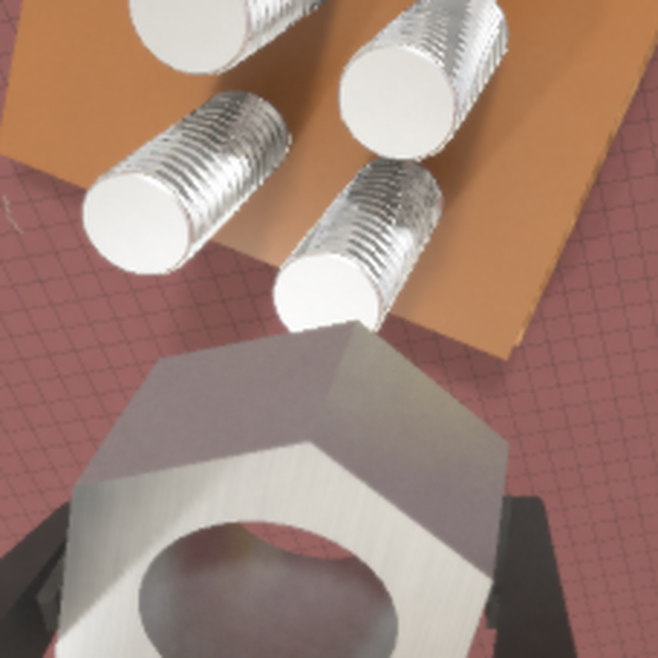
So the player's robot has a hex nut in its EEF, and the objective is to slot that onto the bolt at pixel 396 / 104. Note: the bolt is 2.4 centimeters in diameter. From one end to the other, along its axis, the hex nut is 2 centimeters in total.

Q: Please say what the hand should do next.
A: Tilt the hex nut's tail end 5° to the left and 2° toward the top of the picture, pivoting on its leading end. Shift the hex nut 14.5 mm to the left and 14.4 mm toward the top of the picture. Then guide it straight on.
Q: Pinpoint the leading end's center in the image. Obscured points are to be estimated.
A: (320, 476)
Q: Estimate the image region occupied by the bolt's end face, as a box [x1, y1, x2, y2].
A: [340, 48, 453, 158]
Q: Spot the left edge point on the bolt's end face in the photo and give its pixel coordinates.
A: (340, 102)
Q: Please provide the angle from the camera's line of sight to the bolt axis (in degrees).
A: 24°
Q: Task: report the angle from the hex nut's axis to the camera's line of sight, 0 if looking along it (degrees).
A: 43°
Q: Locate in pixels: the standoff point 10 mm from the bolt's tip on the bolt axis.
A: (381, 121)
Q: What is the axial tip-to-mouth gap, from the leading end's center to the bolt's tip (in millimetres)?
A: 89.9 mm
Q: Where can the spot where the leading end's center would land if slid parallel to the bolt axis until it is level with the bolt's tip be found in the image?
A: (476, 178)
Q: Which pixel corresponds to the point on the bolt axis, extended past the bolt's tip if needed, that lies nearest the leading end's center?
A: (176, 362)
